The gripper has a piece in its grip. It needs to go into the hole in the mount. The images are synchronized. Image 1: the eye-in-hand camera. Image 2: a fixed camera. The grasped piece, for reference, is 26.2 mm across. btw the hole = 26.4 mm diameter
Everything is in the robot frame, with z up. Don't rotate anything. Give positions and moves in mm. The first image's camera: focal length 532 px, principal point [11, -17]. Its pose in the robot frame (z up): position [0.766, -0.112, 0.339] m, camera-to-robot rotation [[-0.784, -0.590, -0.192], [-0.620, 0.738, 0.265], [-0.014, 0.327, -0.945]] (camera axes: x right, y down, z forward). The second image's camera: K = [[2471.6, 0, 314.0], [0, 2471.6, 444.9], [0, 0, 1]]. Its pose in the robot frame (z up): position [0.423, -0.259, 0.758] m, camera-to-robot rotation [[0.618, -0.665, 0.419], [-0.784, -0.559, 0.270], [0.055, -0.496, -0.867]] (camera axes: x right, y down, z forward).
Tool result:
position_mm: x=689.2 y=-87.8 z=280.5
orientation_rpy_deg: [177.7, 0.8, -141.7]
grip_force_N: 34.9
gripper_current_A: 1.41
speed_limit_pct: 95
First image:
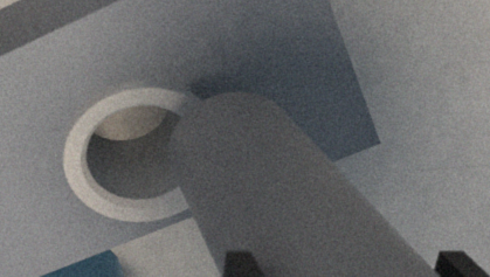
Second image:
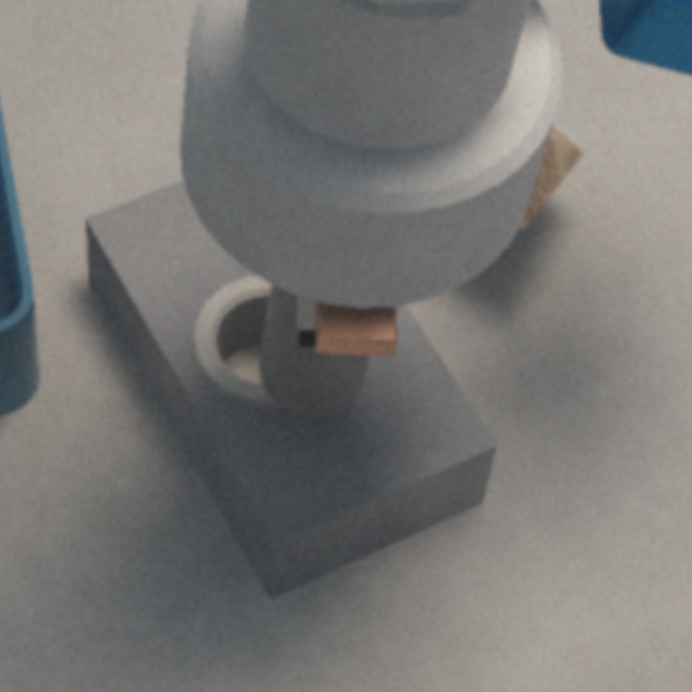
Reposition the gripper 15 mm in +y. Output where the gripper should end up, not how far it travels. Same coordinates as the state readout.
x=689.2 y=-72.8 z=280.5

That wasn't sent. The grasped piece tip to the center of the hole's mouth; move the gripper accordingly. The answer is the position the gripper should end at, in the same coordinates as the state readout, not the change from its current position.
x=694.8 y=-70.3 z=270.6
